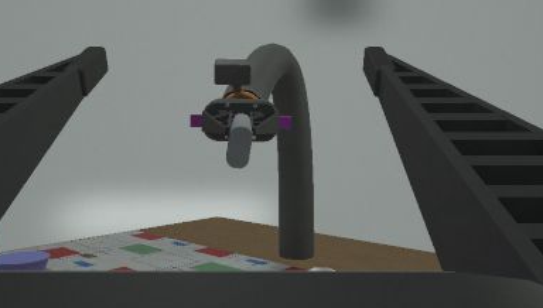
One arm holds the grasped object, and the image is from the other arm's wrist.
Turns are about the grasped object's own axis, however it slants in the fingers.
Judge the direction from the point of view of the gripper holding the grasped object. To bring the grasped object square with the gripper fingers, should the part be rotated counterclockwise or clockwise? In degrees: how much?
Clockwise, 7°
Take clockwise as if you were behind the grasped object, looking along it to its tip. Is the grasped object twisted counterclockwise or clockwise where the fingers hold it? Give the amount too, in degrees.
Counterclockwise, 7°
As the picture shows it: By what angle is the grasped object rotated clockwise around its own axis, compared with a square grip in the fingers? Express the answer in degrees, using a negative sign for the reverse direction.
7
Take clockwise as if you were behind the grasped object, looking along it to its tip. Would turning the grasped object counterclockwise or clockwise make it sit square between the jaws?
Clockwise
